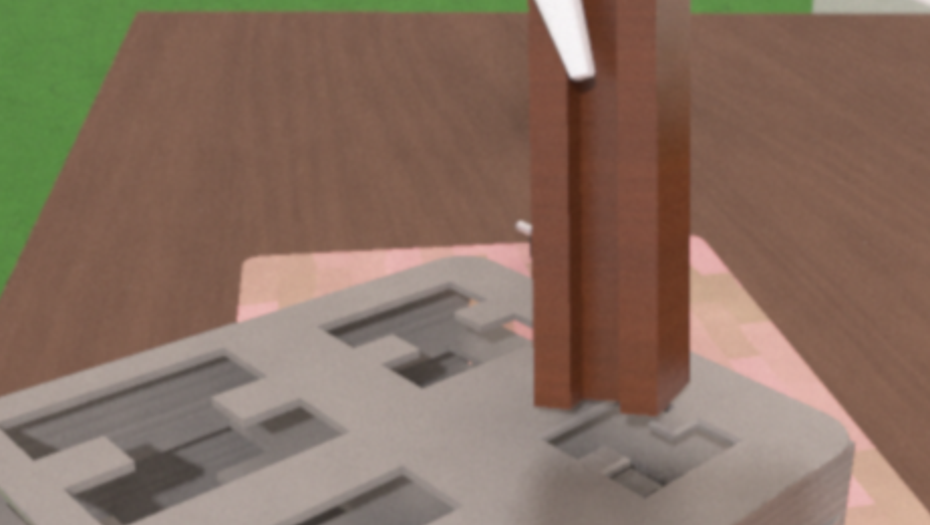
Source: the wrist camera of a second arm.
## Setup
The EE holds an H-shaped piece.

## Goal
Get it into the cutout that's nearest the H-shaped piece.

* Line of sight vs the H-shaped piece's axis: 74°
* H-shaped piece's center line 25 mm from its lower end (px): (614, 304)

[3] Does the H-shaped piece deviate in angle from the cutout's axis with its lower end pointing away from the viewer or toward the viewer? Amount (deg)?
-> 13° toward

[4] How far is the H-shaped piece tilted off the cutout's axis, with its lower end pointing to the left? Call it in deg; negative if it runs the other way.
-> -4
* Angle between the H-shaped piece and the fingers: 17°

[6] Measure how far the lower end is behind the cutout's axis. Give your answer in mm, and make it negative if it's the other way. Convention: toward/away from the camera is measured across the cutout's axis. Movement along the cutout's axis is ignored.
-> 6.8

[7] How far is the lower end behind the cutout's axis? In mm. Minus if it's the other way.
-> 6.8
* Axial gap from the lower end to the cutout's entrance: 9.2 mm
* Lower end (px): (614, 394)

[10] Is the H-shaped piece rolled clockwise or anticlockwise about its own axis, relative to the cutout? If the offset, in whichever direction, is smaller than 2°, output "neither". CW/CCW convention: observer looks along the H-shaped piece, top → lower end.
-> Anticlockwise
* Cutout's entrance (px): (639, 437)
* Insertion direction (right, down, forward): [-0.07, 0.94, 0.34]
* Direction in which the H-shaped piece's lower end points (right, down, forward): [0.00, 0.99, 0.11]
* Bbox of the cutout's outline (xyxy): [545, 393, 733, 488]

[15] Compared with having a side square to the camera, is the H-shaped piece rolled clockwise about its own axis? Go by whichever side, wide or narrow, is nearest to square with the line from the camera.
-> Yes
